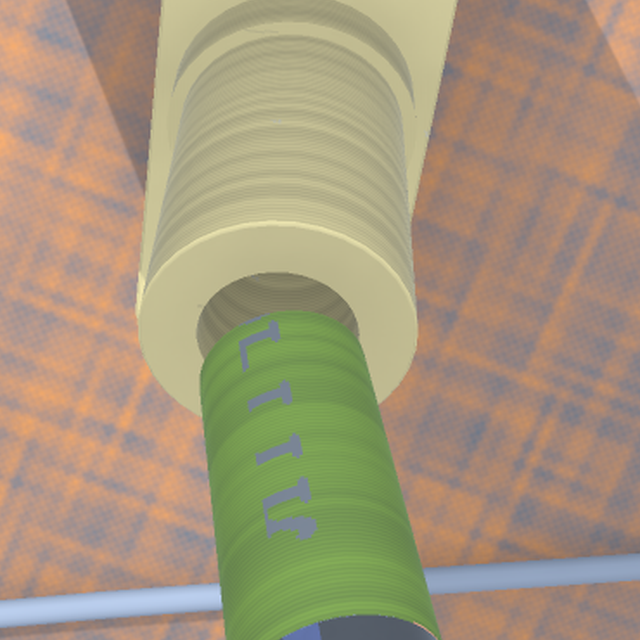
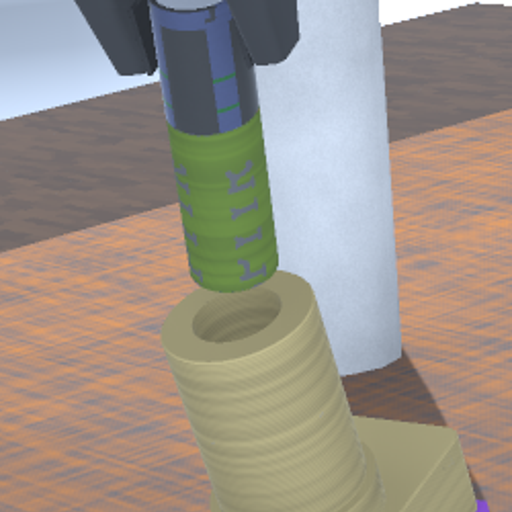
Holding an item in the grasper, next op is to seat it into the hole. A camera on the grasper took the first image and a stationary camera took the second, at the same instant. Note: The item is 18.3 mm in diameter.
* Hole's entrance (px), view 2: (236, 314)
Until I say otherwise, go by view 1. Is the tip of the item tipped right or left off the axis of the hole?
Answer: Left
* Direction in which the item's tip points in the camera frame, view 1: [-0.18, -0.48, 0.86]
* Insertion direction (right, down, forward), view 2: [0.31, 0.75, 0.59]
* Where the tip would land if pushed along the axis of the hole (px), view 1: (286, 315)
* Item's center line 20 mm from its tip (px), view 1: (310, 518)
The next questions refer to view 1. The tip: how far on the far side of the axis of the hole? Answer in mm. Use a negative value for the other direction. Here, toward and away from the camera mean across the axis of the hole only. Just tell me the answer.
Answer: -3
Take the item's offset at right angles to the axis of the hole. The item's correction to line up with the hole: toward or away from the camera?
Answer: Away
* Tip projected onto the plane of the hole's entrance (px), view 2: (247, 305)
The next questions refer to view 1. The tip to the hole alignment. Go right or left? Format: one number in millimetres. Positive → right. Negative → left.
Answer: -1
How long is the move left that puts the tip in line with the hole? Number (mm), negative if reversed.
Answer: 1
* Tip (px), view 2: (234, 266)
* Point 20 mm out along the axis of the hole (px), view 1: (269, 467)
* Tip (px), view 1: (282, 373)
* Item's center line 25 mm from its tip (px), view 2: (220, 164)
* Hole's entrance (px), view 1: (278, 336)
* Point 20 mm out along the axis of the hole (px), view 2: (209, 233)
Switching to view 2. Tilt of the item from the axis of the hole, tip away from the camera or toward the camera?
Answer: Away
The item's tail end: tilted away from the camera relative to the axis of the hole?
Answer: No
